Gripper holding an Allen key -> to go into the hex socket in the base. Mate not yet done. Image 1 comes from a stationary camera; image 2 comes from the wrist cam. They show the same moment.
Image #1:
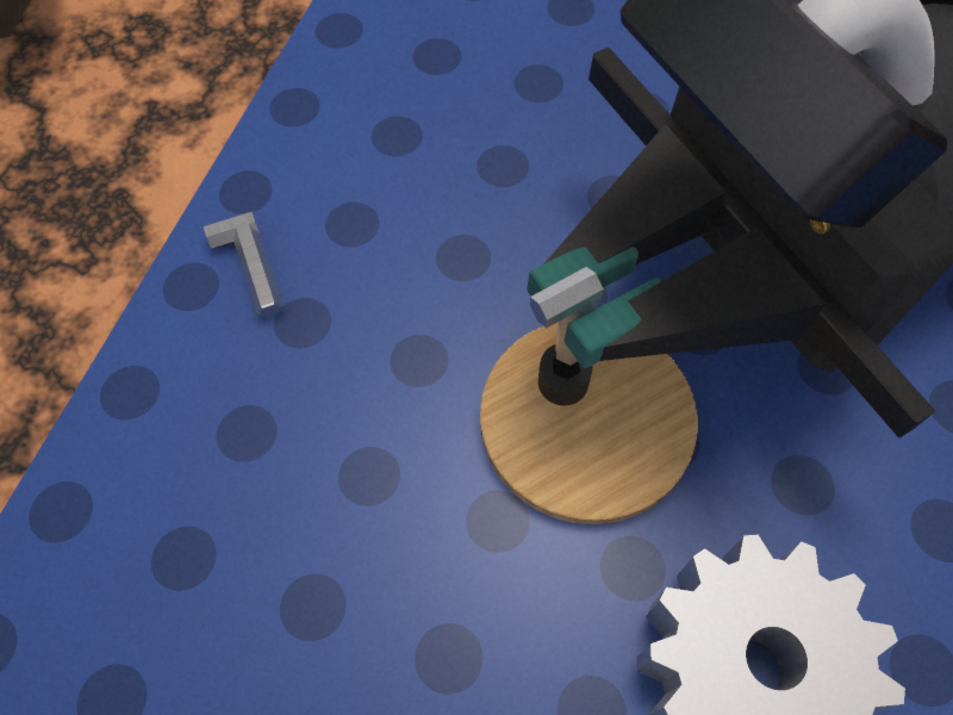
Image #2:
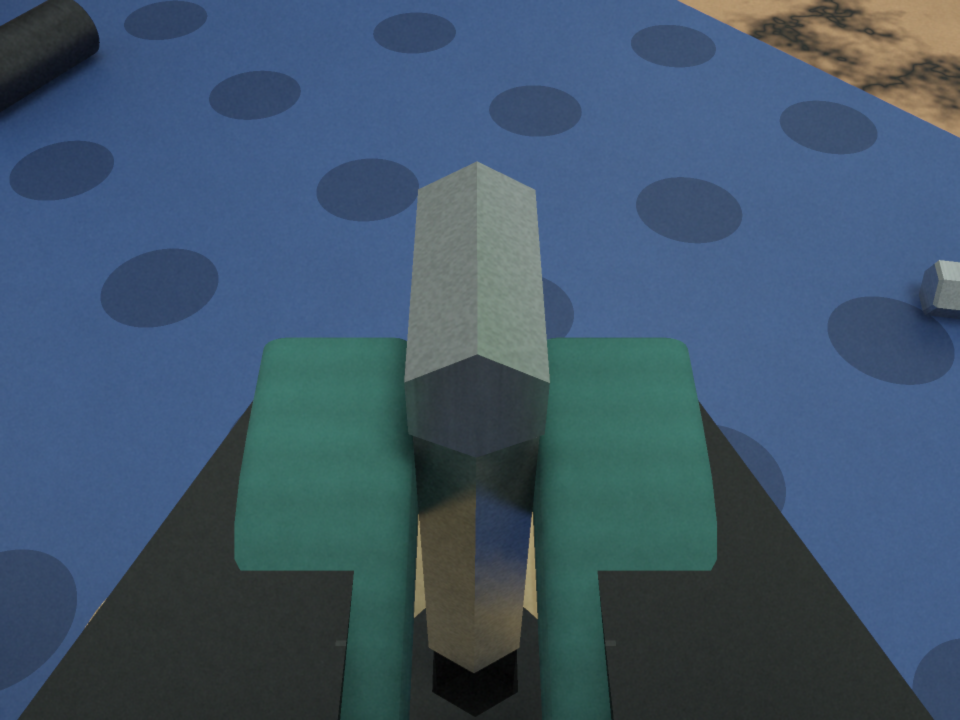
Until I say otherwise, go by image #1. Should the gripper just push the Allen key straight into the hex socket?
Yes. It's lined up and straight, so guide it straight in.
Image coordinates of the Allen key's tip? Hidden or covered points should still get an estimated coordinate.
(569, 352)
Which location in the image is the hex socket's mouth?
(566, 365)
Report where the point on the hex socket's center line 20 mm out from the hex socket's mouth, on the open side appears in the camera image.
(572, 331)
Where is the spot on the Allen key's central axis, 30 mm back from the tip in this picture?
(578, 294)
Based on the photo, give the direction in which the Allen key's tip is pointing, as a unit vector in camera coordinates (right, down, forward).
[0.02, 0.44, 0.90]
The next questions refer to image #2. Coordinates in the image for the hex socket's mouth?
(475, 667)
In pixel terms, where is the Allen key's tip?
(474, 625)
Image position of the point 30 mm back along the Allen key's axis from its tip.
(476, 376)
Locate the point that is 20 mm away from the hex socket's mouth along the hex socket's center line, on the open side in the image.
(475, 549)
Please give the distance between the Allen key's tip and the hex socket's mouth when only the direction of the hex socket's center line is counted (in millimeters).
8.3 mm
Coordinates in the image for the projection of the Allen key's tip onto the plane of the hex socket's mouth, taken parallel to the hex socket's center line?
(474, 668)
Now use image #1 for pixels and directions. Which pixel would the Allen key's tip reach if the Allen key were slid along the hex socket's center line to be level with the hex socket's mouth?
(566, 365)
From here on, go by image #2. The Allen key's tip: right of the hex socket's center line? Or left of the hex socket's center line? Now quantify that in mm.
left, 0.1 mm
